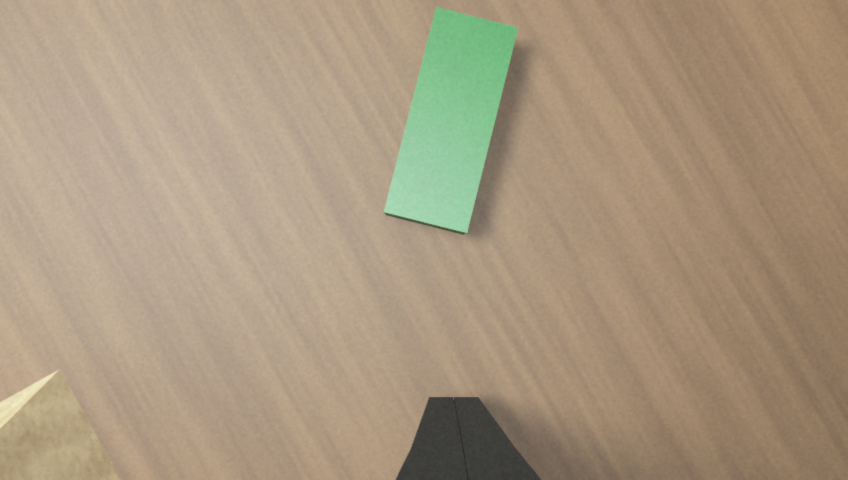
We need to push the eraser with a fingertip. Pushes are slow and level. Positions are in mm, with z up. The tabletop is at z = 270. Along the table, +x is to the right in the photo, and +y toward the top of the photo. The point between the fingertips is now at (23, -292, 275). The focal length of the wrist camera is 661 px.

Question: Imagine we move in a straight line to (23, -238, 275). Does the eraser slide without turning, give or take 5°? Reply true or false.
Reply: true
